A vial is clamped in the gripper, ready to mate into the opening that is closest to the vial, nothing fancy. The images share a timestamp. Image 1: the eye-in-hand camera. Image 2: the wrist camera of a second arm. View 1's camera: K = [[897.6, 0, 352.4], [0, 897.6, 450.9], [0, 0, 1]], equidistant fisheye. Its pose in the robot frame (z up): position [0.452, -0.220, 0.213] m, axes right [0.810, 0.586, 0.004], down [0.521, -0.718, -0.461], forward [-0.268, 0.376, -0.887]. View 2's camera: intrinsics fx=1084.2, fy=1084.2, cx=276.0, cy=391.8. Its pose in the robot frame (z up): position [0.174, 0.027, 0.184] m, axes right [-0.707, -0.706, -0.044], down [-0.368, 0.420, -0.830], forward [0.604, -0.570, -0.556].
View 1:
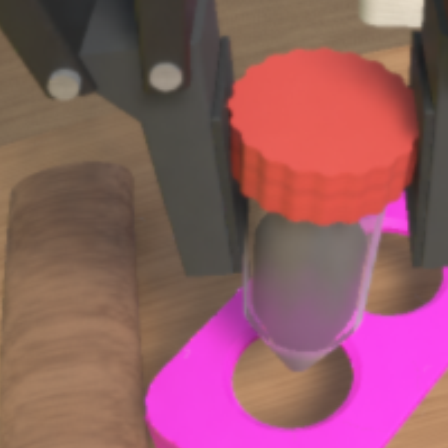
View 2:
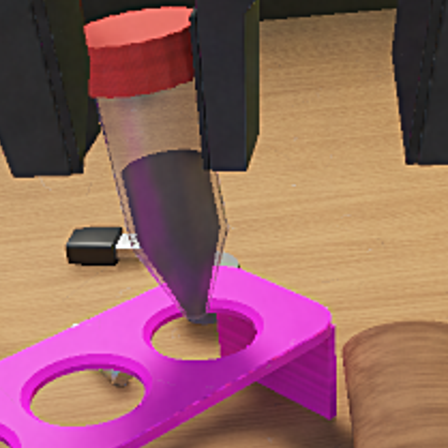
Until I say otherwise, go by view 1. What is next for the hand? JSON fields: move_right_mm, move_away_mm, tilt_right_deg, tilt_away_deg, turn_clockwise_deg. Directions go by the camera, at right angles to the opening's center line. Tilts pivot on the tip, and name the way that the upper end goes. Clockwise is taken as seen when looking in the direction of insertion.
{"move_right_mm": -1.5, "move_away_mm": 0.1, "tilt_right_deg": -6, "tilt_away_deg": 1, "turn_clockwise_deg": 0}
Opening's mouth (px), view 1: [291, 370]
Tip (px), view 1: [297, 360]
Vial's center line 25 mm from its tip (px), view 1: [304, 295]
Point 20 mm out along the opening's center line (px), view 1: [286, 321]
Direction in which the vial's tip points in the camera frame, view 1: [-0.11, 0.45, 0.88]
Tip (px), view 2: [196, 314]
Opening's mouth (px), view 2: [203, 327]
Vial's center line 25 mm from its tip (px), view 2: [178, 230]
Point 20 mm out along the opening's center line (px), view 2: [196, 262]
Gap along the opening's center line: 4.3 mm
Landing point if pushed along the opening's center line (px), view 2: [197, 327]
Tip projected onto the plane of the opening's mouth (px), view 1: [298, 370]
